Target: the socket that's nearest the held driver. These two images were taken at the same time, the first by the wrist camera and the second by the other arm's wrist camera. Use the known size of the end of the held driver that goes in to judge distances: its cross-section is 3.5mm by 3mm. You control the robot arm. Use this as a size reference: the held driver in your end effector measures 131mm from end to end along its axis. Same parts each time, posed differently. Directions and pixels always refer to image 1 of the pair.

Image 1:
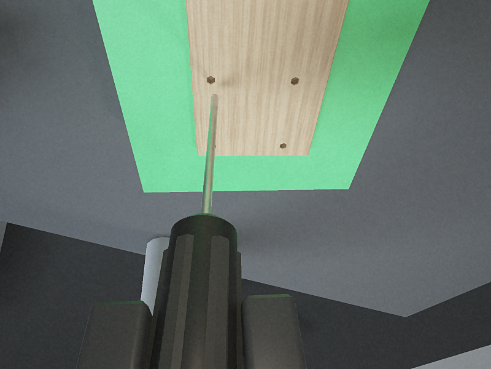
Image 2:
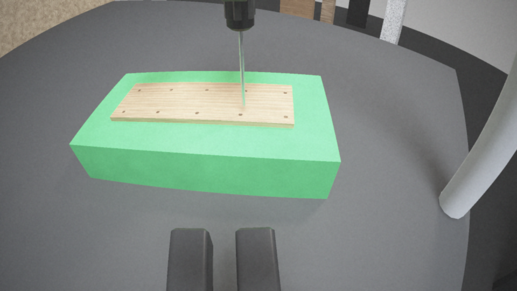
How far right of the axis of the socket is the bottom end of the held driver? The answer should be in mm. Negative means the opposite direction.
1.9
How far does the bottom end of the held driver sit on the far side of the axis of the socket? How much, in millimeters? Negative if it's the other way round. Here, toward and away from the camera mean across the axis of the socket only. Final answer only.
3.3
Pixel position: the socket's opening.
[210, 80]
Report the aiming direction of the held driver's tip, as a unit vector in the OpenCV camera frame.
[-0.02, -0.74, 0.68]

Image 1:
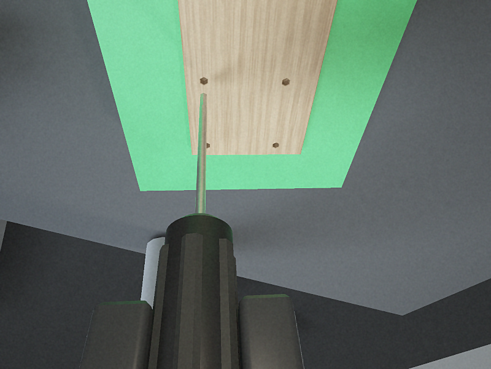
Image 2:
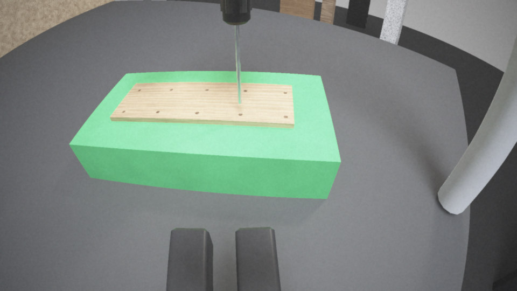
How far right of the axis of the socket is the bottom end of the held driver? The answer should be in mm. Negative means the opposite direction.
0.0
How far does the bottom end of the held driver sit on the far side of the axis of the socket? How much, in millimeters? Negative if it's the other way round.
0.0
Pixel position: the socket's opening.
[204, 81]
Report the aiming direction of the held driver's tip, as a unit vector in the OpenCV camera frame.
[-0.07, -0.74, 0.67]
